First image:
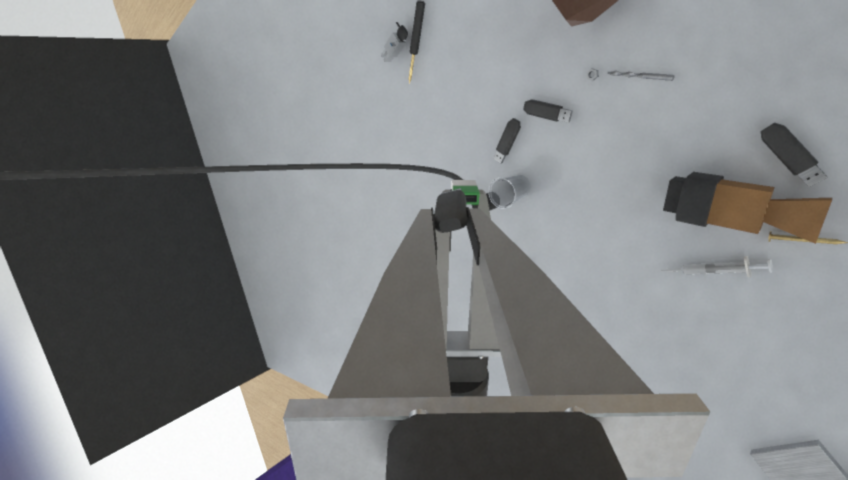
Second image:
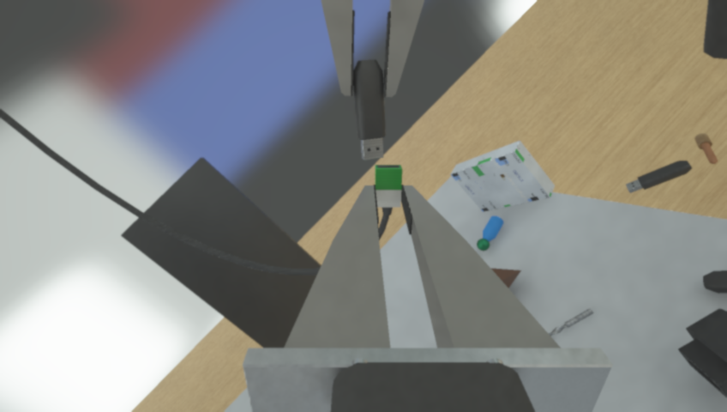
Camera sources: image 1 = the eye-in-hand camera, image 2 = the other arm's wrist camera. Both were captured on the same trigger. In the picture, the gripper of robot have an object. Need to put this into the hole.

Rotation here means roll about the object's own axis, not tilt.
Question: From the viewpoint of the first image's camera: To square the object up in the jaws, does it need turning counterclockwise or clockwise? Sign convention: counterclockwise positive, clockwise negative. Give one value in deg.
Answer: -15
